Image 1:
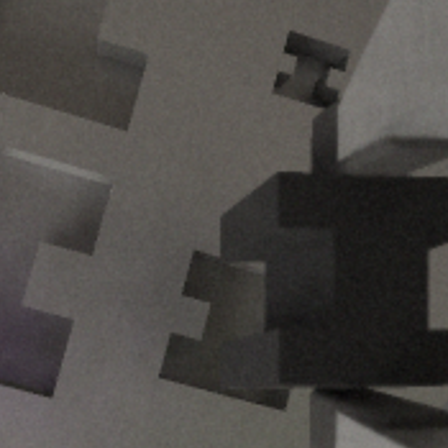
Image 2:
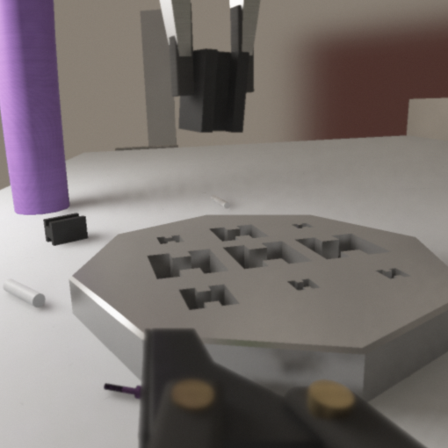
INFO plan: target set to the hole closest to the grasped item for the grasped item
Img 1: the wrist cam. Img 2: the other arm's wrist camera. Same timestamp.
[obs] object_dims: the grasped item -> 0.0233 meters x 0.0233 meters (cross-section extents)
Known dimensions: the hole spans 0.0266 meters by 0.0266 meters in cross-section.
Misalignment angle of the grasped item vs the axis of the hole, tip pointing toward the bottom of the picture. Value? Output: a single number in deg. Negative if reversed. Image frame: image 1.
4
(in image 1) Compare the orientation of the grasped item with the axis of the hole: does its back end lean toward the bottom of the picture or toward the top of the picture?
up
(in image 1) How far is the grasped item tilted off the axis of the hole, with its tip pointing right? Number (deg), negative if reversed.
-4
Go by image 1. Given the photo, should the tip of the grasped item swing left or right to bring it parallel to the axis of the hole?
right
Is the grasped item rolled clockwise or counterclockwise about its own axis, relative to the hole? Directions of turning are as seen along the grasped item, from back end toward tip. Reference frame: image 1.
counterclockwise
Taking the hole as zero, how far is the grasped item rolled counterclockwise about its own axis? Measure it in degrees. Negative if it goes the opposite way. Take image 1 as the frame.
15
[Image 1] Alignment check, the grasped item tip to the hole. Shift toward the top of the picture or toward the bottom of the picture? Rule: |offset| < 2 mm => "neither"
down
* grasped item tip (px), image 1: [304, 303]
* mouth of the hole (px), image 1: [239, 331]
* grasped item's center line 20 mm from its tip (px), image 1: [342, 291]
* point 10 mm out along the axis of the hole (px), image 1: [246, 332]
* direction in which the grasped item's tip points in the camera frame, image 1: [-0.25, 0.06, 0.97]
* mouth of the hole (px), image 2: [207, 296]
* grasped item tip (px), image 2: [209, 130]
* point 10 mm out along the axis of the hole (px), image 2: [207, 279]
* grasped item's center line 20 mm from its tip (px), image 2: [212, 88]
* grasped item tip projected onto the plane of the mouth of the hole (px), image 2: [214, 292]
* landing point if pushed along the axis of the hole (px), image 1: [230, 303]
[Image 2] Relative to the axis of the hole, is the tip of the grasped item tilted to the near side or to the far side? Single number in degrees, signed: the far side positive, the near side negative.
1
